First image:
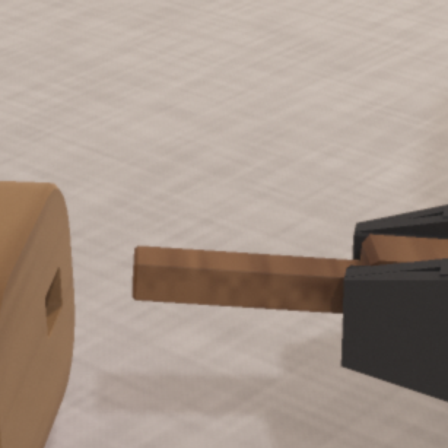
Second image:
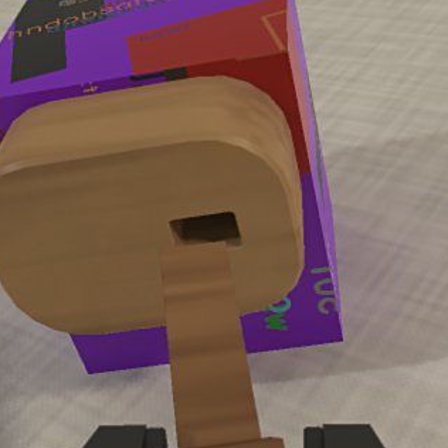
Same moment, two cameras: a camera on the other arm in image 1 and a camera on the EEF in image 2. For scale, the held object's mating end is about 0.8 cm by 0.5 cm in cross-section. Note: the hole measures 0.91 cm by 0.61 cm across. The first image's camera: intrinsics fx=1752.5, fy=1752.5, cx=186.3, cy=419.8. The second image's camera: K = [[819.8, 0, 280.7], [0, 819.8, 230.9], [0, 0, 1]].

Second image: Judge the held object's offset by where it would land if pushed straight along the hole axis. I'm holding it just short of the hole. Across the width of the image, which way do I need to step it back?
To the right.

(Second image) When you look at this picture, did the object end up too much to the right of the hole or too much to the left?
left

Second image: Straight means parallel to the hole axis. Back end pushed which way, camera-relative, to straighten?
Toward the camera.

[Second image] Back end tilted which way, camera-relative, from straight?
Away from the camera.

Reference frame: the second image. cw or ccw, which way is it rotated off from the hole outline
cw

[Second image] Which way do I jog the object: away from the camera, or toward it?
away

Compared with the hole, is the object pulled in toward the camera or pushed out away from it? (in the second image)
Pulled in

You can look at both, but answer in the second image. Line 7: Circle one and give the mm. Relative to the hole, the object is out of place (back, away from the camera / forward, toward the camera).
Forward, toward the camera, 4.6 mm

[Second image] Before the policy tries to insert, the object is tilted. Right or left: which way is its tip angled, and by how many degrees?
Left, 10 degrees

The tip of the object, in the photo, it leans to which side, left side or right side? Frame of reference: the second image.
left
